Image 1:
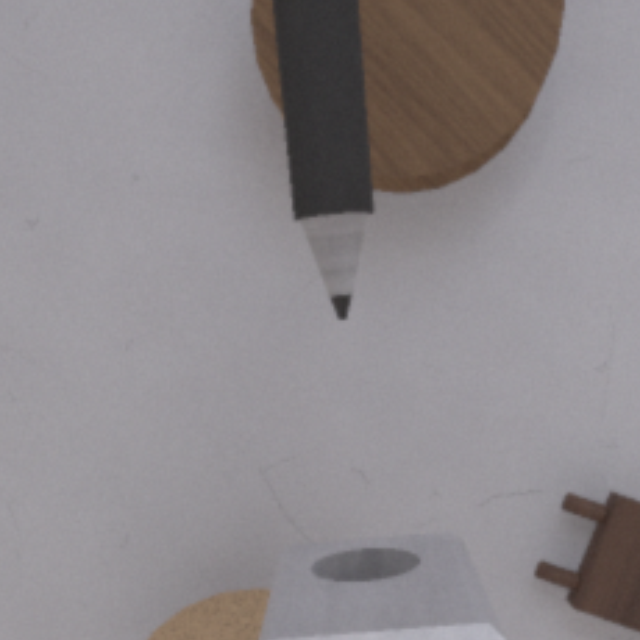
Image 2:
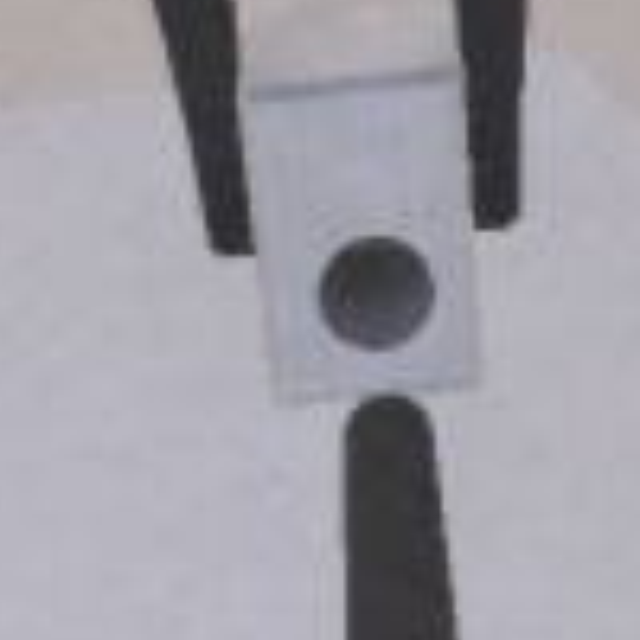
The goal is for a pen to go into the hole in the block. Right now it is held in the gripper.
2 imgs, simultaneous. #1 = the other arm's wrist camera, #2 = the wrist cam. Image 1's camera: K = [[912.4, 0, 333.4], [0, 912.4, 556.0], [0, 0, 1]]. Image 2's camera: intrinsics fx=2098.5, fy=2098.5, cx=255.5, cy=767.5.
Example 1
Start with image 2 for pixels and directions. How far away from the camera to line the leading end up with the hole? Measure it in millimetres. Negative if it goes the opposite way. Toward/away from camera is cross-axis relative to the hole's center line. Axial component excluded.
-2
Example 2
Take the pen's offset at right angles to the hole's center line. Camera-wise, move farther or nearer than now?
Nearer
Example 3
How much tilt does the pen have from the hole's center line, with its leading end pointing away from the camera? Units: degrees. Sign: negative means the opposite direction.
0
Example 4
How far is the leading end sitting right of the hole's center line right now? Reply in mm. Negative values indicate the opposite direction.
0
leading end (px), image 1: (342, 320)
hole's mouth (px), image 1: (365, 564)
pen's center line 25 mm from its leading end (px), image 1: (321, 71)
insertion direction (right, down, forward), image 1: [0.09, 0.95, 0.29]
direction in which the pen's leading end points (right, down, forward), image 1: [0.09, 0.95, 0.29]
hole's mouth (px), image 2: (376, 294)
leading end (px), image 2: (384, 397)
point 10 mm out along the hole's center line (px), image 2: (378, 323)
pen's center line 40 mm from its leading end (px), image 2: (396, 567)
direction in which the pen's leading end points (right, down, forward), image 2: [0.03, -0.51, 0.86]
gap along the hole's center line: 28 mm
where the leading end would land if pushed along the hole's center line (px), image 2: (378, 308)
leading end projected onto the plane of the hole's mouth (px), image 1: (363, 560)
